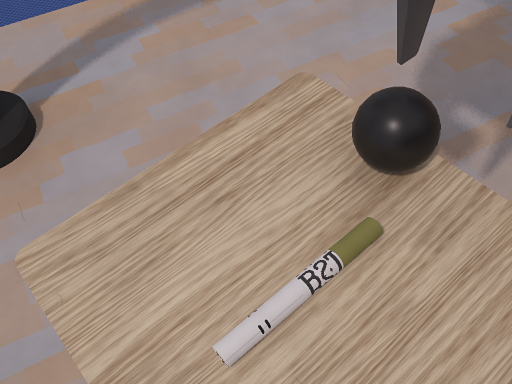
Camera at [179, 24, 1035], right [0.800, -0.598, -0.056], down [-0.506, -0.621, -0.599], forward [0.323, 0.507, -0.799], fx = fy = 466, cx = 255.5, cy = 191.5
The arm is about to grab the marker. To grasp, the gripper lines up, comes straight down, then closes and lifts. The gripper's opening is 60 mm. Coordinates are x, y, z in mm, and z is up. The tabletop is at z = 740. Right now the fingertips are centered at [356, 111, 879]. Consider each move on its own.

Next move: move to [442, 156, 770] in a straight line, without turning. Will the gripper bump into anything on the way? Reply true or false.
true

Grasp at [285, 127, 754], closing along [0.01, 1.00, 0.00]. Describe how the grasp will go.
It slips out of the fingers as they lift.

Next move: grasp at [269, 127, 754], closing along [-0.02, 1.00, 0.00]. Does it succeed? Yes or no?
No
